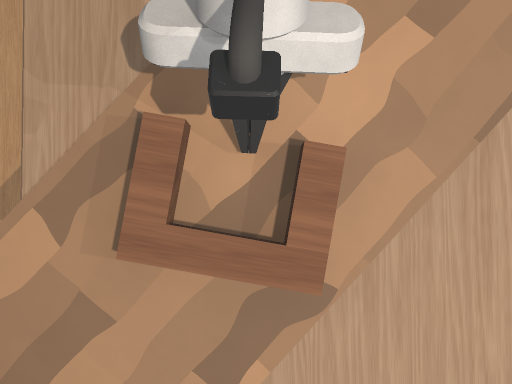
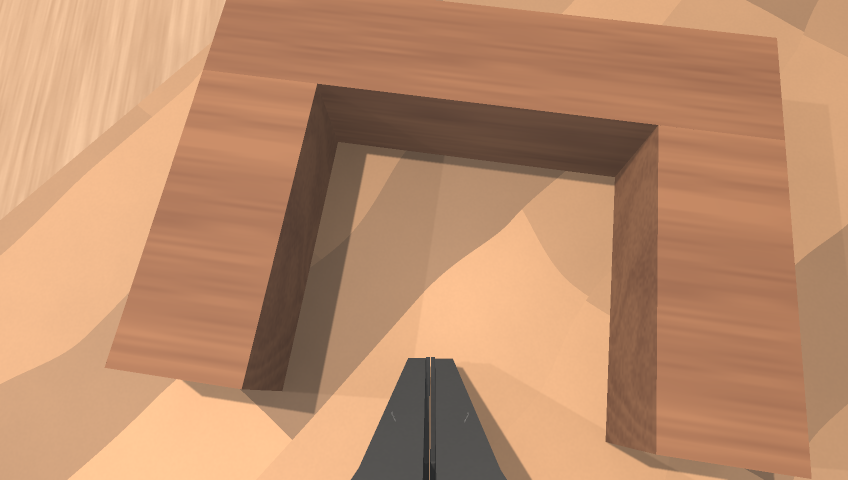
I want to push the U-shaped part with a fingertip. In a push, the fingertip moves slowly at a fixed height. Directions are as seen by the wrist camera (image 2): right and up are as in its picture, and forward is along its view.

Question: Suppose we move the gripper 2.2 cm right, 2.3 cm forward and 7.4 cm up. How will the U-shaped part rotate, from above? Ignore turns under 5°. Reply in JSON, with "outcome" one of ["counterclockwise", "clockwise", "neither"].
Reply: {"outcome": "neither"}

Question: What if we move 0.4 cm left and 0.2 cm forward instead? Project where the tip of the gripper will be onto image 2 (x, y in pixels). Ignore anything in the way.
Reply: (415, 365)

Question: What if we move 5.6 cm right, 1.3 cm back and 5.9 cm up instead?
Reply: (690, 107)

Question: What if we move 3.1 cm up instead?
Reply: (430, 240)

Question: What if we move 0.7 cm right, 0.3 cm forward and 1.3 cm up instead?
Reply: (459, 309)
